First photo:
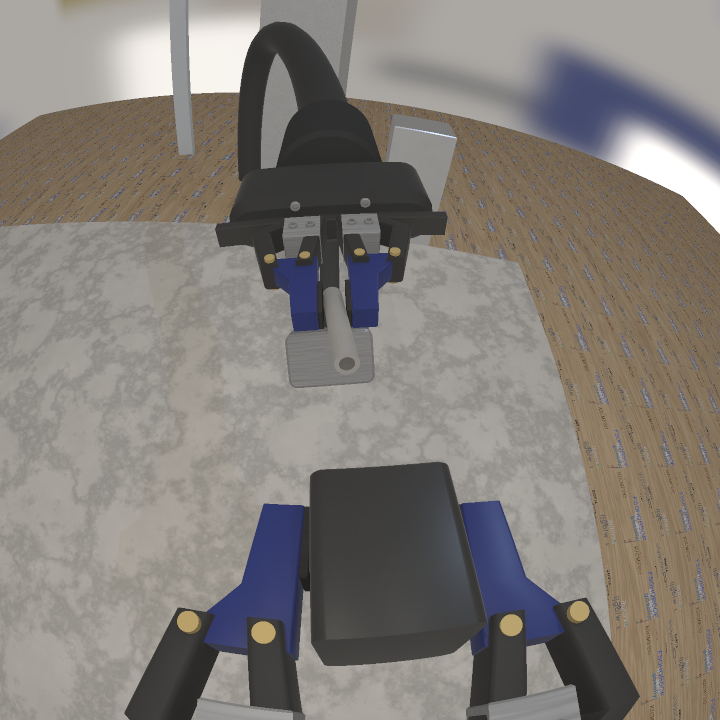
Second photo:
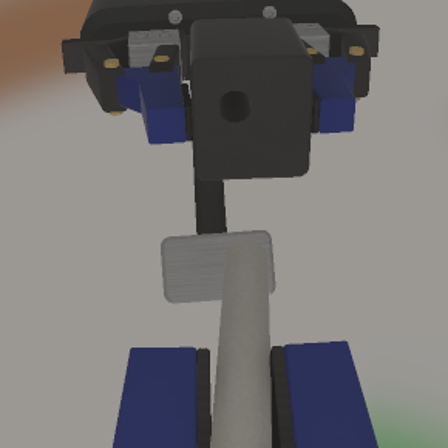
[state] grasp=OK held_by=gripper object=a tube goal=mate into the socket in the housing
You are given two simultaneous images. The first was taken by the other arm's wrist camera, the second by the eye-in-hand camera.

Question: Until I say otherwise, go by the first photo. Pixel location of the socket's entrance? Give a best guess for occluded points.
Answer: [359, 514]

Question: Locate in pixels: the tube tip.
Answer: [347, 363]

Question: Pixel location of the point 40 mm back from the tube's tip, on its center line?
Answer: [334, 305]

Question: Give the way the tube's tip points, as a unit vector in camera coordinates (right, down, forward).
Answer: [0.16, 0.57, -0.81]

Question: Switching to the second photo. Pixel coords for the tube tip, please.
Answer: [246, 258]

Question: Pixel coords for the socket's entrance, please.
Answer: [234, 106]

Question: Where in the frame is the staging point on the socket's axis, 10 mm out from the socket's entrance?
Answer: [237, 123]

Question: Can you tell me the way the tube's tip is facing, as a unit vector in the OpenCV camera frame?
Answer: [0.08, -0.40, 0.91]

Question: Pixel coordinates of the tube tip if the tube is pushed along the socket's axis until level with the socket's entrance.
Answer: [233, 148]

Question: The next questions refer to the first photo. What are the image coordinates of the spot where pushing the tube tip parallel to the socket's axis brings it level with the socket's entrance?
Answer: [357, 490]

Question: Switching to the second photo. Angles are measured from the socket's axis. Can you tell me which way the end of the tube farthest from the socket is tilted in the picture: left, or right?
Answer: Left

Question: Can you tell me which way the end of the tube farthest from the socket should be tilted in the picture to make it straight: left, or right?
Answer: Right

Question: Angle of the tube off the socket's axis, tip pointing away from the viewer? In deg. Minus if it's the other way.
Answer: 3

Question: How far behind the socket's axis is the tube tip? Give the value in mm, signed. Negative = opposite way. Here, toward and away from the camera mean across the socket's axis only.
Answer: 12

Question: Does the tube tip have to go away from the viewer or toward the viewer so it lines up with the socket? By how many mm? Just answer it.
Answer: Toward, 12 mm

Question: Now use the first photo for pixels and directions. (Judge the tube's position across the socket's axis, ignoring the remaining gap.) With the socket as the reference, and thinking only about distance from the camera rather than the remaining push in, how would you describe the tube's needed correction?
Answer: Further from the camera

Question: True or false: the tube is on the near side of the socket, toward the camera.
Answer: True
